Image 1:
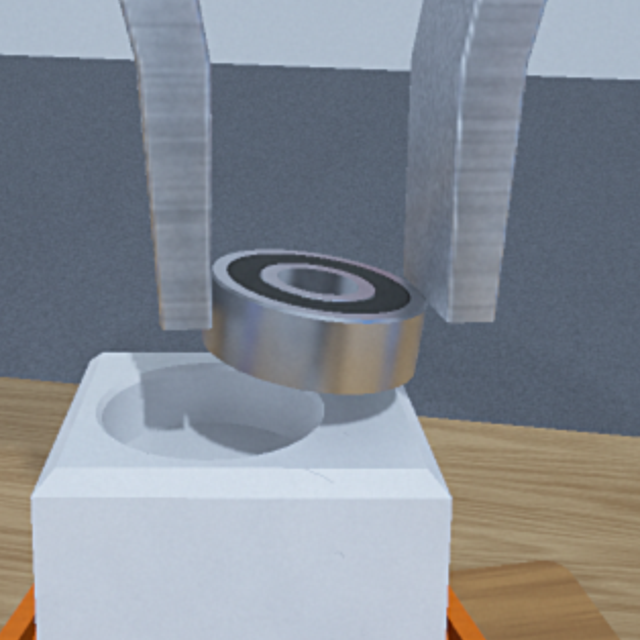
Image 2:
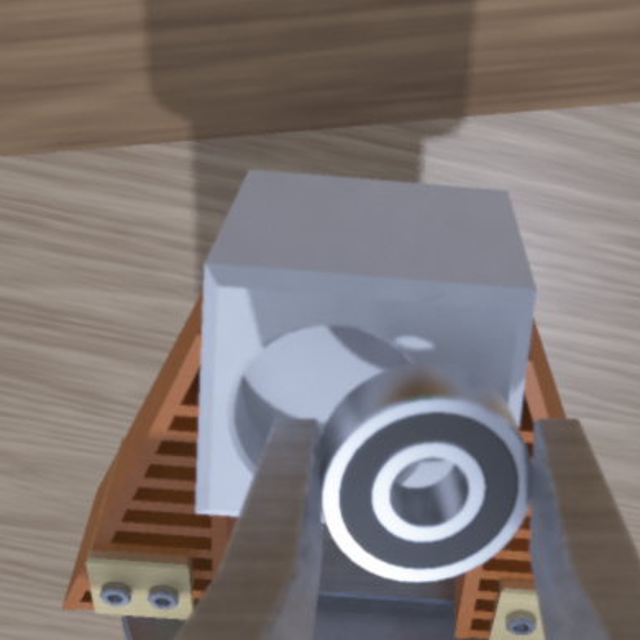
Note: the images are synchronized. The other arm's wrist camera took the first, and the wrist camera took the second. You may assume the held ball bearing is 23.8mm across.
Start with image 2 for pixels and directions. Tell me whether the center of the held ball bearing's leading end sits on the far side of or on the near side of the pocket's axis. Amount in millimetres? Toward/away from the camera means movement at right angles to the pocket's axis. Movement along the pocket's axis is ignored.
0 mm
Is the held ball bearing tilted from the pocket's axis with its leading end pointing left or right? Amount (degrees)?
Left, 7.6°
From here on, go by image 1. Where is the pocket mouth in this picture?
[210, 405]
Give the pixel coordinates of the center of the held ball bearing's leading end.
[307, 347]
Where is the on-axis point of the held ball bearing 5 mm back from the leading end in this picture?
[314, 304]
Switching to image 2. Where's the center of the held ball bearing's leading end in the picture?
[419, 454]
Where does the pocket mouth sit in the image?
[331, 418]
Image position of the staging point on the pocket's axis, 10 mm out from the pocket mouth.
[325, 462]
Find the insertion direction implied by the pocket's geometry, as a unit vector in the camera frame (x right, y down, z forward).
[0.00, -0.28, 0.96]
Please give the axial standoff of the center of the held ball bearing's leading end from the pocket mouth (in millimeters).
7 mm
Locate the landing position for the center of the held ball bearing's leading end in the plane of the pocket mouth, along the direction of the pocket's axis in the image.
[418, 424]
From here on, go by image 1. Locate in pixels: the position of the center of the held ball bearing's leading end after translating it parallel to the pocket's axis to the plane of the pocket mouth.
[306, 405]
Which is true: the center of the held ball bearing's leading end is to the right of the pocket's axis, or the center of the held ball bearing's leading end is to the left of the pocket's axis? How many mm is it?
Right, 11 mm
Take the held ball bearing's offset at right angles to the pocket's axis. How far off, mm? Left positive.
-11 mm
